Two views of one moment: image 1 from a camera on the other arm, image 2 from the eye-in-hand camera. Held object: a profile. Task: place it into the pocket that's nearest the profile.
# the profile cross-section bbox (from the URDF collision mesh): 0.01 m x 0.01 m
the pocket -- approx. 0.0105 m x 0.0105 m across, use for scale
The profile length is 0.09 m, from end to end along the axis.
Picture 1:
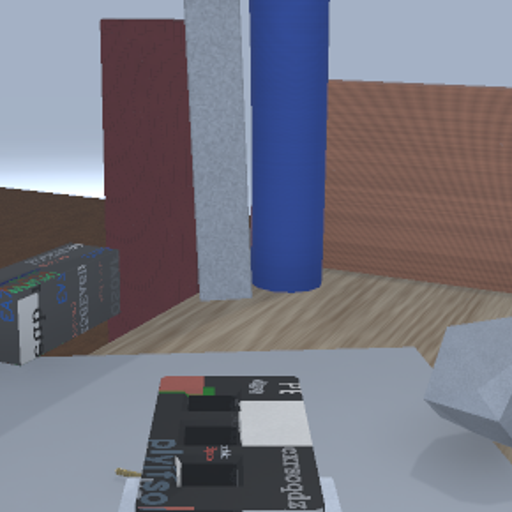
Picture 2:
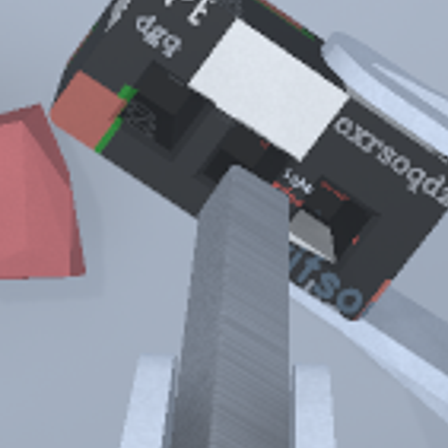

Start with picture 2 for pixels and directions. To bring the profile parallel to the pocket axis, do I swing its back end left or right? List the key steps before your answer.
Tip at x=243, y=206
50 mm back along its center line: x=233, y=373
If it were straight, that would be at x=247, y=361
The difference has a component of 14.1 px left
At about 8.49 px/mm, that's 14.1 / 8.49 = 1.7 mm
Its back end leans asin(1.7 / 50) = 2° that way, so its tip points right
So: right
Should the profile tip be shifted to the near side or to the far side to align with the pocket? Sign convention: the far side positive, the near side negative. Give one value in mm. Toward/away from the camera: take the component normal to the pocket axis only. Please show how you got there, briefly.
Picture 2: tip at x=243, y=206, pocket at x=246, y=168
Picture 1: tip at x=225, y=292, pocket at x=210, y=431
Let g be the gap along the axis, d the offset away from picture 2's camera, and s the offset to the right in picture 2
s ≈ -0.6 mm
In picture 2 it looks 5.5 mm out along the axis: 0.34 g + 0.94 d = 5.5
In picture 1 it looks 26.7 mm out along the axis: 0.91 g - 0.24 d - 0.33 s = 26.7
Solving: g = 28.0 mm, d = -4.3 mm
So: 4.3
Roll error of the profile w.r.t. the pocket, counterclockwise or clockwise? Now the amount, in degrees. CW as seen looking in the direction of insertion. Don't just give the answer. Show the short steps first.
Across its tip, its midline runs from x=215, y=189 to x=272, y=223
Matched to the pocket, that would run from x=216, y=187 to x=271, y=225
So it's rolled about 3° counterclockwise
So: 3° counterclockwise
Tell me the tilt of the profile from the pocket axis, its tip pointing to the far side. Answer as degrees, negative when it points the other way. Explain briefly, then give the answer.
Tip at x=243, y=206
50 mm back along its center line: x=233, y=373
If it were straight, that would be at x=247, y=361
The difference has a component of 12.4 px to the far side
At about 7.82 px/mm, that's 12.4 / 7.82 = 1.6 mm
Its back end leans asin(1.6 / 50) = 2° that way, so its tip points to the near side
So: -2
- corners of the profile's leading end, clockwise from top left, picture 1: x=199, y=288, x=248, y=285, x=252, y=298, x=200, y=301
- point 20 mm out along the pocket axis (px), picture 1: x=209, y=336
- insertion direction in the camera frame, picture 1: [0.00, 0.97, 0.23]
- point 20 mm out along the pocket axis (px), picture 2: x=247, y=213
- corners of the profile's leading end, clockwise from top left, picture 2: x=233, y=162, x=290, y=197, x=253, y=249, x=197, y=215
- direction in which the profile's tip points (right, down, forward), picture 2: [0.00, -0.25, 0.97]
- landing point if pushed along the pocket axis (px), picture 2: x=242, y=144
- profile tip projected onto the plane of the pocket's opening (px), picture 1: x=225, y=425
